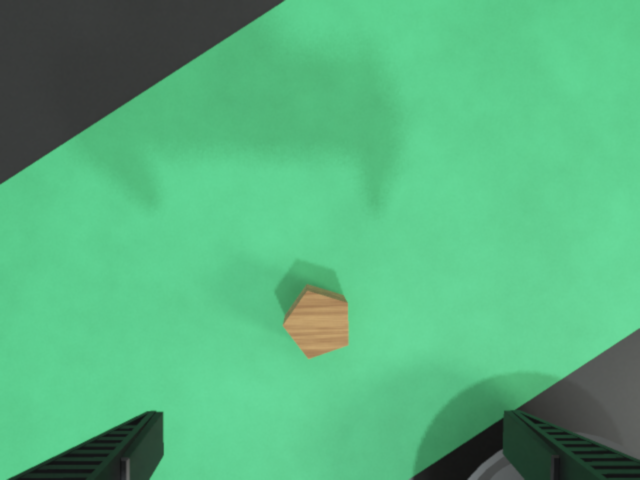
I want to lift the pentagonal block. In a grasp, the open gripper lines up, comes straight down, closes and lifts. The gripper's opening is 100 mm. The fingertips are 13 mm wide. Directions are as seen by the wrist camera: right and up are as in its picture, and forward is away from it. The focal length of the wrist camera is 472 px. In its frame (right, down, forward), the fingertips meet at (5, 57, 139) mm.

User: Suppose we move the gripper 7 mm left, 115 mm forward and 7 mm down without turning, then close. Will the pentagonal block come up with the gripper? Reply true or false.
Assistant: false
